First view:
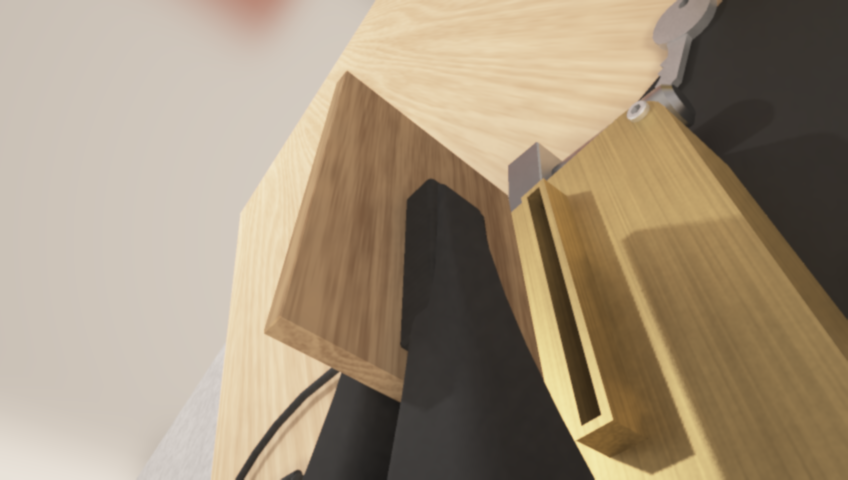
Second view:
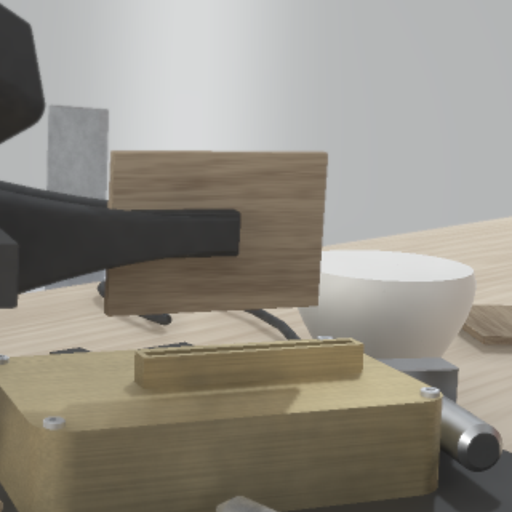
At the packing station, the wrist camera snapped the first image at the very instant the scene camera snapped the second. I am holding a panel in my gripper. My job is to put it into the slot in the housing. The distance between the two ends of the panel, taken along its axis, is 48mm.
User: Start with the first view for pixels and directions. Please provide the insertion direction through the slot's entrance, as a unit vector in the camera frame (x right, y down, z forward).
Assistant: [0.78, 0.48, 0.39]

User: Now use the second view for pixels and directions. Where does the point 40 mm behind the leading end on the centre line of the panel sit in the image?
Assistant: [221, 177]

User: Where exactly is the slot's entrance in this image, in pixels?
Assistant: [252, 347]

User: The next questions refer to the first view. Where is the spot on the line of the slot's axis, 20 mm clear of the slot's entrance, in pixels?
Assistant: [488, 237]

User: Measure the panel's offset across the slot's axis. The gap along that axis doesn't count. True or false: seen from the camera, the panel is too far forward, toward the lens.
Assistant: True

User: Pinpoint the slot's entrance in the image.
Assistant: [555, 281]

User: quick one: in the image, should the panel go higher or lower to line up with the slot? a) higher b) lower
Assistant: a

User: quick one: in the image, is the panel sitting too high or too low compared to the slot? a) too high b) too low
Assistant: b

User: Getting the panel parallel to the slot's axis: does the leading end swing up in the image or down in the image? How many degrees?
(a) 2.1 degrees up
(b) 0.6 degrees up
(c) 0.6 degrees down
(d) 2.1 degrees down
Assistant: a

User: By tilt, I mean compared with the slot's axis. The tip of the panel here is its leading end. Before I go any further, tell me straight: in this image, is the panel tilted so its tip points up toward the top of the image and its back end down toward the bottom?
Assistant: No

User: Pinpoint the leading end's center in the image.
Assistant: [521, 302]

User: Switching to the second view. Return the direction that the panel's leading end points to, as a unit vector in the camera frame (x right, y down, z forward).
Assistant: [-0.05, 0.99, 0.14]

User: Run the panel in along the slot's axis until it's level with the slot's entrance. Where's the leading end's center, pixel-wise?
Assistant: [212, 348]

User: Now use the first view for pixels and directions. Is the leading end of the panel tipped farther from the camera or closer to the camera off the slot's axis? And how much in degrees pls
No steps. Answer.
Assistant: Farther, 1.2 degrees

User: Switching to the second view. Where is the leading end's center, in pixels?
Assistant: [214, 309]

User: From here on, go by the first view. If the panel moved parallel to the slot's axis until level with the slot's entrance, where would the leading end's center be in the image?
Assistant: [563, 327]

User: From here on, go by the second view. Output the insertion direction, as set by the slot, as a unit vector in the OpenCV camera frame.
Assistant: [-0.03, 0.99, 0.10]

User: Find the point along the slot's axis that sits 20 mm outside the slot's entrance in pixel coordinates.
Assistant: [255, 282]

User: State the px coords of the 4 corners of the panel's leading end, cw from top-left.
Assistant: [103, 313], [312, 303], [318, 306], [107, 316]
